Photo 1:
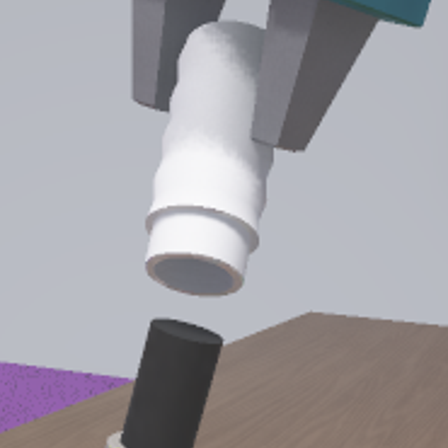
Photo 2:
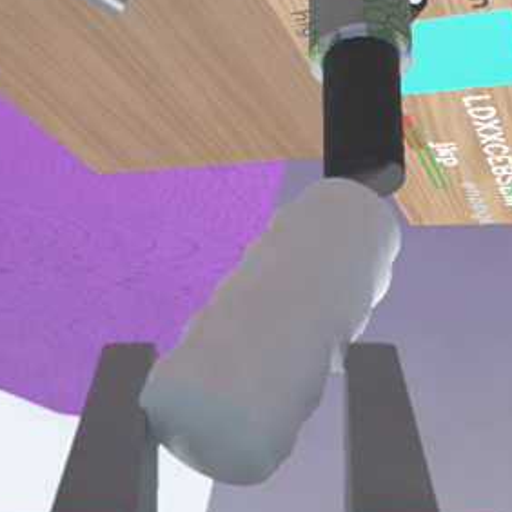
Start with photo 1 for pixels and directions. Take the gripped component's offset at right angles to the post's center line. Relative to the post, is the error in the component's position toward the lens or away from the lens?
Away from the lens
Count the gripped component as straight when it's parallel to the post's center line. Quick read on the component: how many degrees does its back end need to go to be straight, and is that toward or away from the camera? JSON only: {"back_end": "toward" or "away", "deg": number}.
{"back_end": "toward", "deg": 34}
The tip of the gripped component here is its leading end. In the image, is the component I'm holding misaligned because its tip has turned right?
Yes
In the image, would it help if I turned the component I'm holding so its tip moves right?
No
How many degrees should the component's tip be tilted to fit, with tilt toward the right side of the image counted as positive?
-4°
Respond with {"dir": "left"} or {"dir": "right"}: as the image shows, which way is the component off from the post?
{"dir": "left"}
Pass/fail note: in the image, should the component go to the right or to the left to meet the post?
To the right
